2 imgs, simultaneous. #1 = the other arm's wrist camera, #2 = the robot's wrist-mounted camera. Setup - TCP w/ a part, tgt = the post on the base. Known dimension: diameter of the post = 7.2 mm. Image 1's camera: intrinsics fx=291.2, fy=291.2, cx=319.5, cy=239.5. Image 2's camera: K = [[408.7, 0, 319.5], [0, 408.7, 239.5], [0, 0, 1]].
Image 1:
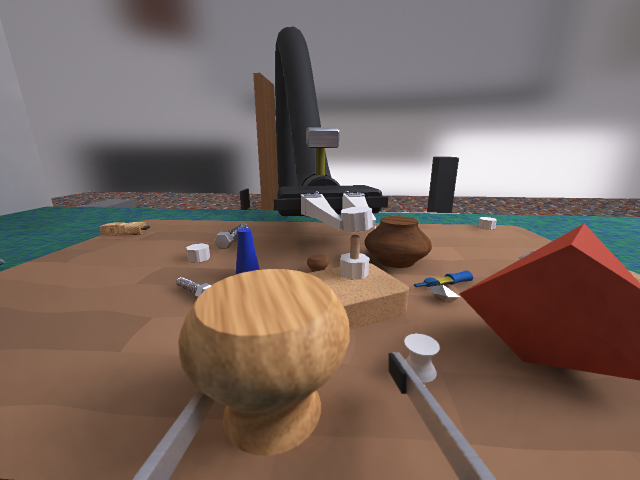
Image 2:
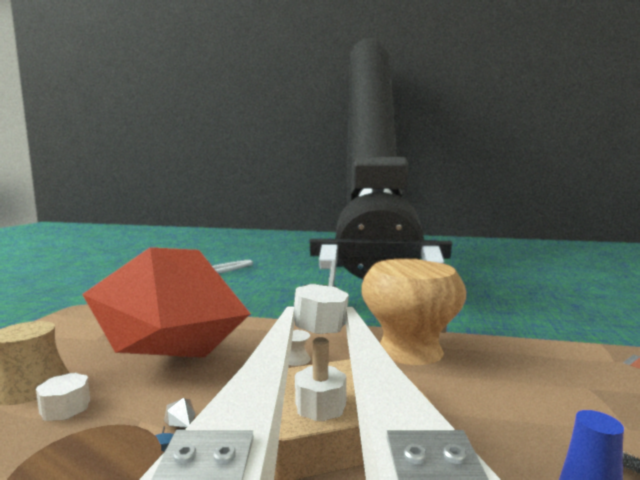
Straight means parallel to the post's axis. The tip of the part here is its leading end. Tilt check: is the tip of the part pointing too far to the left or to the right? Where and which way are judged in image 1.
right
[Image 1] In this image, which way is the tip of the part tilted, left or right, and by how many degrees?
Right, 6 degrees
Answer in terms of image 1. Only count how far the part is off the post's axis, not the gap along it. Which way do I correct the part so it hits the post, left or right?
left
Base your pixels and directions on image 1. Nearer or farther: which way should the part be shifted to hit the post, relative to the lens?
Farther
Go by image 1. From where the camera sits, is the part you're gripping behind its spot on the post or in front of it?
In front
